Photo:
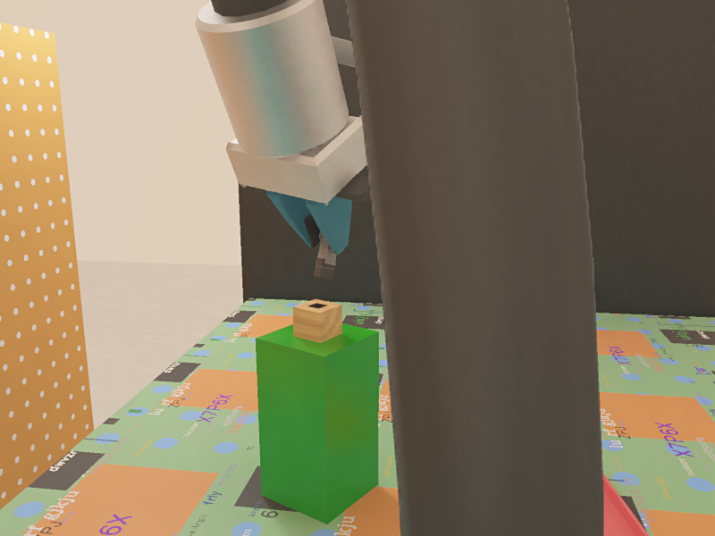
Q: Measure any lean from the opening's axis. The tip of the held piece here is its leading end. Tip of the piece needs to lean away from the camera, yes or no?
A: Yes
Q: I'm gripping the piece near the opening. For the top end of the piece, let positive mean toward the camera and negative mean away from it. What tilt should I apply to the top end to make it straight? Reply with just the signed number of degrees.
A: 12.7
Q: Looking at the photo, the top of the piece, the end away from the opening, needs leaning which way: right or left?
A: left
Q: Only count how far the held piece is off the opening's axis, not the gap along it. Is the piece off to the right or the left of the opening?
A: It's off to the right.
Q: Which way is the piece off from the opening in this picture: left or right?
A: right
